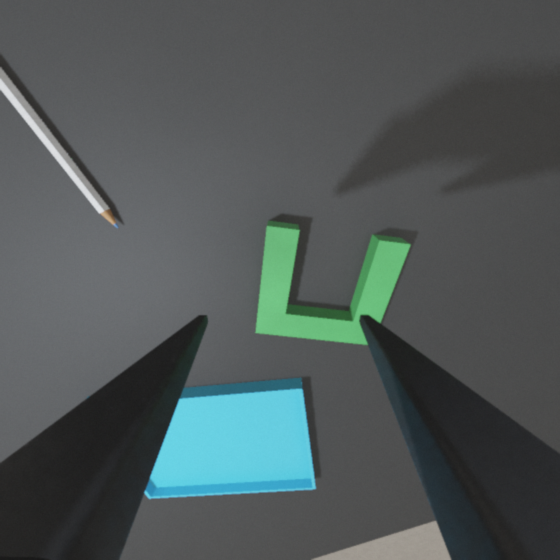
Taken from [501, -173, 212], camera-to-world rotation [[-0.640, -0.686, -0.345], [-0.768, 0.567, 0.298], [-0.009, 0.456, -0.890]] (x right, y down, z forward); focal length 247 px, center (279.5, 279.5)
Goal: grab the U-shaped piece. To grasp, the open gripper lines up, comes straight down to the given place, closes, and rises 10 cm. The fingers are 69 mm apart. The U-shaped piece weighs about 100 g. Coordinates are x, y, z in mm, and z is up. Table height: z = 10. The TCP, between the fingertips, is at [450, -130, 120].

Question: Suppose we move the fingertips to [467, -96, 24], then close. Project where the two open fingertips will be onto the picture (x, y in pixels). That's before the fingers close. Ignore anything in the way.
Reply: [194, 257] and [278, 256]

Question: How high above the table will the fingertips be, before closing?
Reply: 14 mm

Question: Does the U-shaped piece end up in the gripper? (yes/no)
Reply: no
